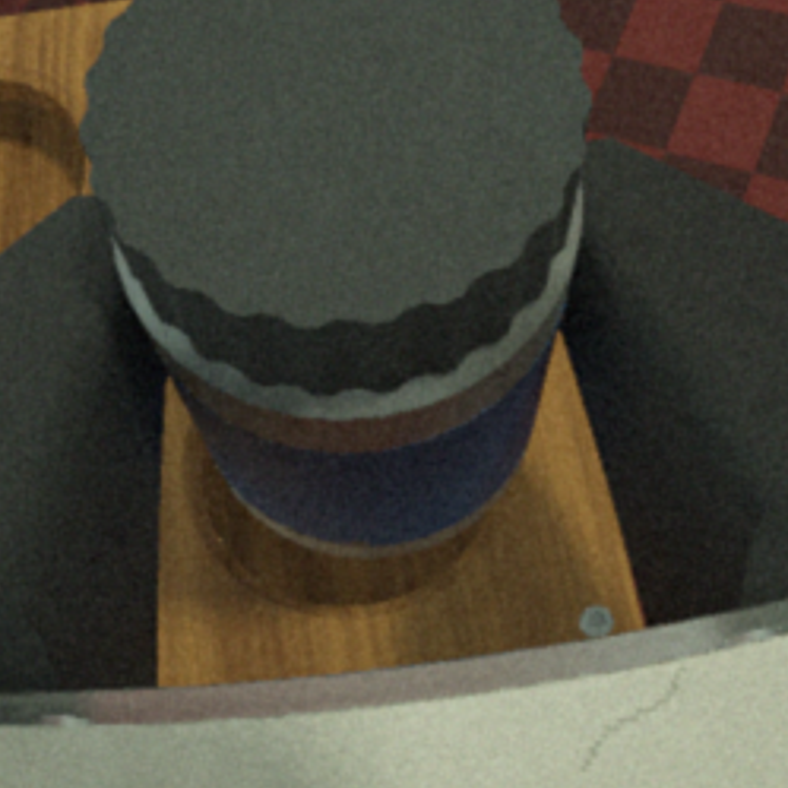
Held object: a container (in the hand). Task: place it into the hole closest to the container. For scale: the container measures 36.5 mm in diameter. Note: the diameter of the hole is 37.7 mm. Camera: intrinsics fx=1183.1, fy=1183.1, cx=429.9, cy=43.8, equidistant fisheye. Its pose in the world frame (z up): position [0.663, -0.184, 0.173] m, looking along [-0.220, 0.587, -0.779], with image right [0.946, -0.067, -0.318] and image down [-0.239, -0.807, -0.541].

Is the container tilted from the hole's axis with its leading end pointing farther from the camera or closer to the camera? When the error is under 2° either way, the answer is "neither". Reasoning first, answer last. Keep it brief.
Leading end at [370, 404]
50 mm back along its center line: [342, 175]
If it were straight, that would be at [342, 166]
The difference has a component of 8.4 px closer to the camera
At about 11.28 px/mm, that's 8.4 / 11.28 = 0.7 mm
Its rear end leans asin(0.7 / 50) = 1° that way, so its leading end points farther from the camera
Final answer: neither

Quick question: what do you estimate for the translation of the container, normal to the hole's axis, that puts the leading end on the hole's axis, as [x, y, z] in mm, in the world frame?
[-3.7, -0.2, 1.3]

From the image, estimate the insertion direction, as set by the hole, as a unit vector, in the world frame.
[-0.32, -0.04, -0.95]

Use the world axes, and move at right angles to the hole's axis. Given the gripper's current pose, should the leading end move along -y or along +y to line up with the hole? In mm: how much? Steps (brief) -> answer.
Move right ≈ -3.9 mm, along [0.94, 0.11, -0.32]
Move farther from the camera ≈ 0.2 mm, along [-0.11, 0.99, 0.00]
y: -3.9 × 0.11 + 0.2 × 0.99 = -0.2 mm
Final answer: -y, 0.2 mm

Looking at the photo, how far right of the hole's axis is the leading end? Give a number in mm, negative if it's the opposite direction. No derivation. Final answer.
3.9

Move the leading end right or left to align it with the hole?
Left
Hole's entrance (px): [345, 458]
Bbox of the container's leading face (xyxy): [225, 275, 515, 543]
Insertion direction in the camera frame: [0.00, 0.62, 0.79]
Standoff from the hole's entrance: 18.7 mm
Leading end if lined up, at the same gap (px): [335, 407]
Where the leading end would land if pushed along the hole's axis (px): [376, 455]
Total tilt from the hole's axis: 1°
